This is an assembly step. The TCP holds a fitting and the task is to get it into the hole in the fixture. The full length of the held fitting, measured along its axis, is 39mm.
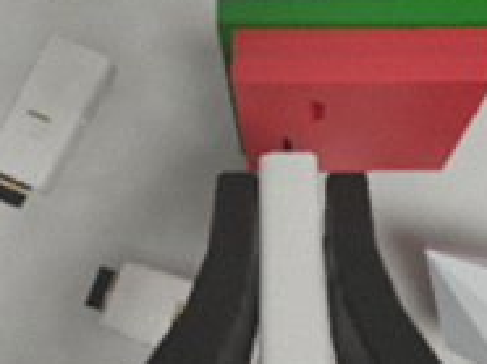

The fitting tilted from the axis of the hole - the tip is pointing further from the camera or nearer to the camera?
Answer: further
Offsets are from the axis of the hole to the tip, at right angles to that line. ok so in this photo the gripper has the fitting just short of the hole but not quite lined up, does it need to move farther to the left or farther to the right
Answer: farther to the right
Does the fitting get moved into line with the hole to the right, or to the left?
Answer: right
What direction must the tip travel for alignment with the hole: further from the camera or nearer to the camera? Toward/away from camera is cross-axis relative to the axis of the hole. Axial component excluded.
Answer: further
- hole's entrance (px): (316, 112)
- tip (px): (287, 153)
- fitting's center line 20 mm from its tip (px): (291, 267)
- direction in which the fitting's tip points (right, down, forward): [-0.03, -0.84, 0.54]
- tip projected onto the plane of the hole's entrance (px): (287, 85)
